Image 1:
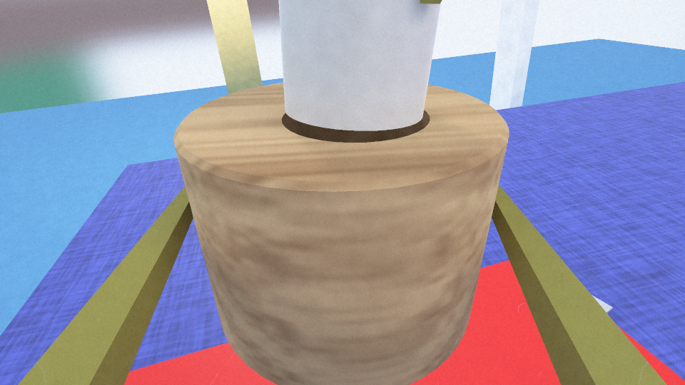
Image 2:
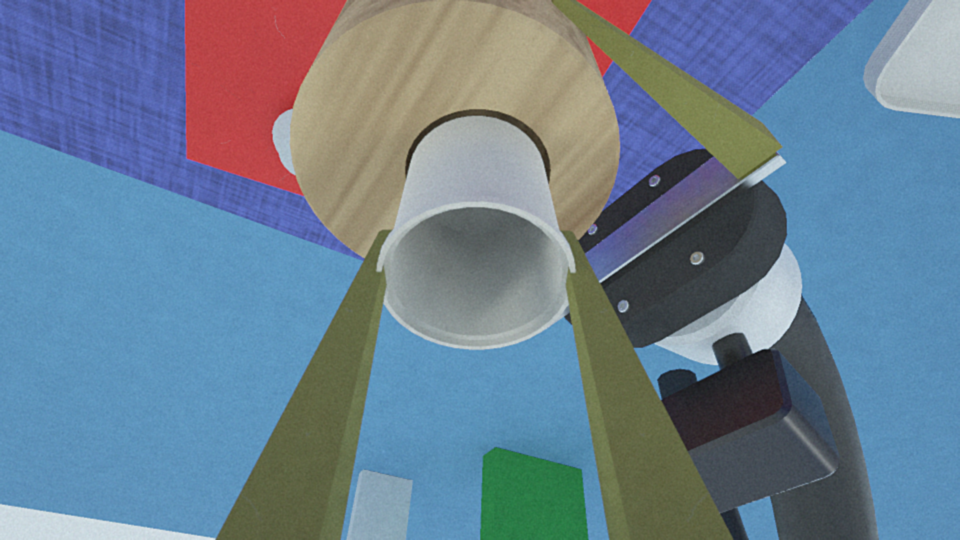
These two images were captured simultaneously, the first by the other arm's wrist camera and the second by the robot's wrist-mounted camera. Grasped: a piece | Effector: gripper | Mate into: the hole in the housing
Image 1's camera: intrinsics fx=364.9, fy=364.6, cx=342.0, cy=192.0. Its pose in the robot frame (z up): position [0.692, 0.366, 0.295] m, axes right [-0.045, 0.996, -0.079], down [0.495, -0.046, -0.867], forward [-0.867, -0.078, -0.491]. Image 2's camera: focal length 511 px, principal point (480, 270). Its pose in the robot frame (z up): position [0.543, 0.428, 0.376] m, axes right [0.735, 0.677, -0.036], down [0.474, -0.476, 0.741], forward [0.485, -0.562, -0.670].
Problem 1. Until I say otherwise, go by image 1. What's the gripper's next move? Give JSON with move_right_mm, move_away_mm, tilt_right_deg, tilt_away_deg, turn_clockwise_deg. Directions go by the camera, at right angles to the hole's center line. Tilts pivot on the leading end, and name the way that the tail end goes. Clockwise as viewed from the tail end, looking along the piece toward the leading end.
{"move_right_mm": 0.4, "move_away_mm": 0.0, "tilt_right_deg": -3, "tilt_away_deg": -3, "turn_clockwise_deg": 0}
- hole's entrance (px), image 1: (355, 115)
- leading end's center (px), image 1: (353, 110)
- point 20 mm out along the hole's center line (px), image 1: (355, 34)
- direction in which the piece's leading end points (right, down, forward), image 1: [-0.04, 0.89, 0.45]
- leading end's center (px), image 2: (476, 180)
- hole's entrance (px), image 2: (477, 176)
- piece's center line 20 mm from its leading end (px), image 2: (476, 224)
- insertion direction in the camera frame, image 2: [0.00, -0.71, 0.71]
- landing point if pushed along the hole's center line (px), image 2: (476, 177)
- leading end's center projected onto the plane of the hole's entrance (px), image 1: (353, 115)
